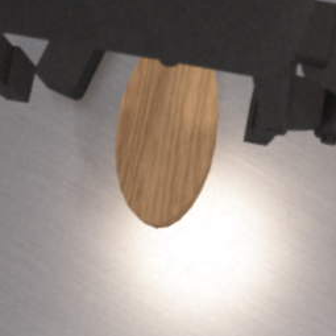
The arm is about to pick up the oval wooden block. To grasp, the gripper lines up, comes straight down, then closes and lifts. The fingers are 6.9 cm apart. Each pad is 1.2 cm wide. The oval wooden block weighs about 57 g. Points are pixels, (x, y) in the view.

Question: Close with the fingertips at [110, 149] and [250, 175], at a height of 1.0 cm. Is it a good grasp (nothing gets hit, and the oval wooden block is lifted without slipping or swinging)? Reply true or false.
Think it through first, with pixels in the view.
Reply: Way in: clear.
The fingers overlap it by 2.1 cm from their tips.
Width at the pads: 4.3 cm
Once gripped, the pads press on it head-on.
Weight: about 57 g
Center of mass: [169, 133], 1.2 cm horizontally from the middle of where it's gripped
The pads can hold that.
Answer: true
